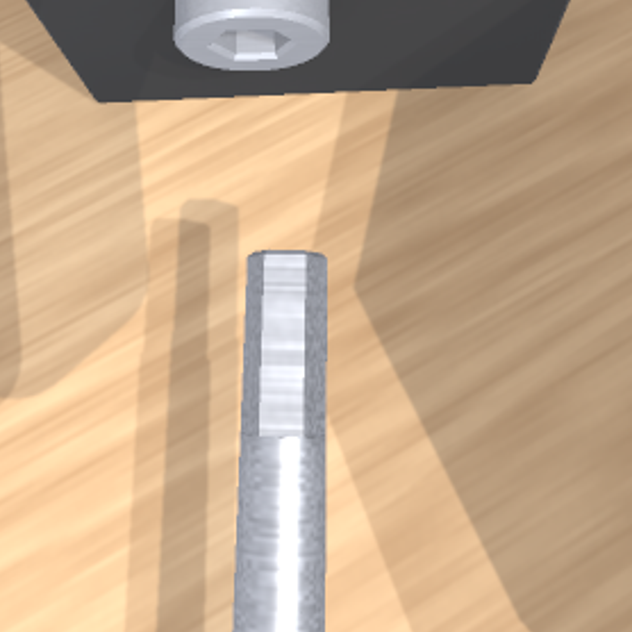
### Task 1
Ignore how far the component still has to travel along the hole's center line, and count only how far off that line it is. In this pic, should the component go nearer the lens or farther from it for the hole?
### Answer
Nearer
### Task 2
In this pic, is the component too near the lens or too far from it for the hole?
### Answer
Too far
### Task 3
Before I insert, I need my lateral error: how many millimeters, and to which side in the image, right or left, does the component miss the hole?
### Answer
2 mm, right
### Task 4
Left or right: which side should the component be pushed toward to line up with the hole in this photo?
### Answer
left
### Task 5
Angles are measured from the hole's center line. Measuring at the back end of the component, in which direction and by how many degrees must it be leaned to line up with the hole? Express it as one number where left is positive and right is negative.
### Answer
-3°
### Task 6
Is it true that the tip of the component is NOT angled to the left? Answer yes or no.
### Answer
yes
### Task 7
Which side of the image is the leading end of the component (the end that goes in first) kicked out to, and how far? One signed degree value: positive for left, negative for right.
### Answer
-3°
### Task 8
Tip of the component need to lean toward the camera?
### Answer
No
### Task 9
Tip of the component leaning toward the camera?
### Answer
Yes
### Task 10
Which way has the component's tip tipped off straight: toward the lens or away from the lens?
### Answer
Toward the lens, by 6°.
